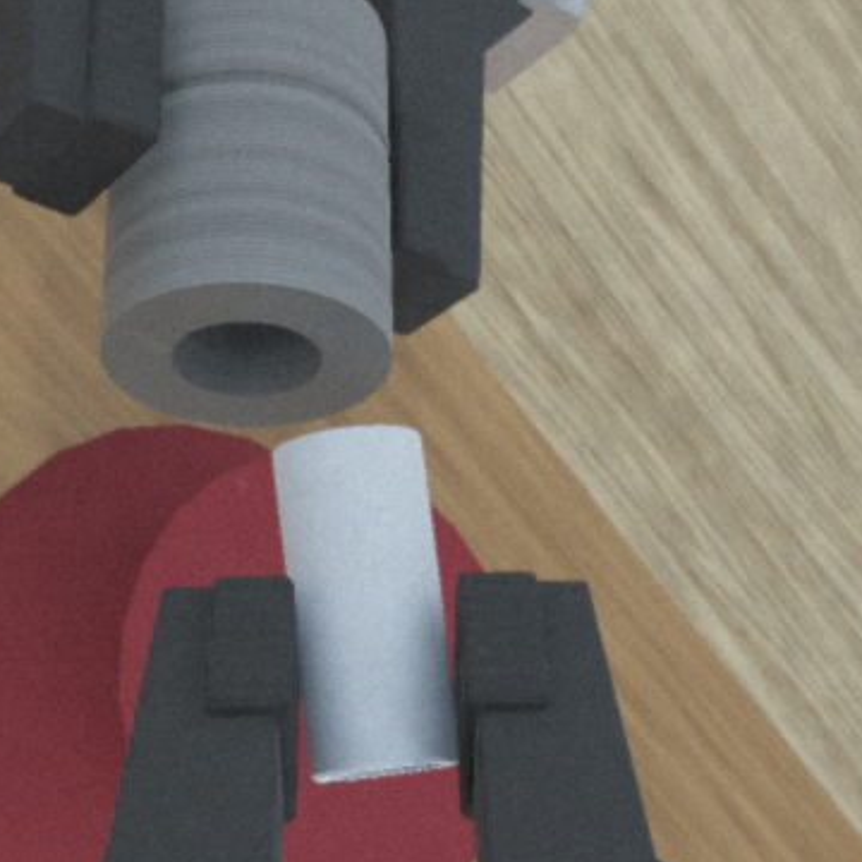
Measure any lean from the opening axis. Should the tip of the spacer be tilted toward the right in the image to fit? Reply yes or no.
yes
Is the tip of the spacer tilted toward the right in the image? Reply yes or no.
no
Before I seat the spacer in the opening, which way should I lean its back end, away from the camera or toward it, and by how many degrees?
Toward the camera, by 13 degrees.
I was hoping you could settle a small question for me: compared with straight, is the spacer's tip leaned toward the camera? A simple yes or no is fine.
Yes
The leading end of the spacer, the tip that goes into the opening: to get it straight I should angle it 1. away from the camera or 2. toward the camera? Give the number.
1
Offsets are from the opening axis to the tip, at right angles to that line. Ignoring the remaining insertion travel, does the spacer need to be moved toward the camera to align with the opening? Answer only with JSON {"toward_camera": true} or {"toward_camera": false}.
{"toward_camera": true}
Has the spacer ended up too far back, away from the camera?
Yes
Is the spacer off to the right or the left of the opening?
It's off to the right.
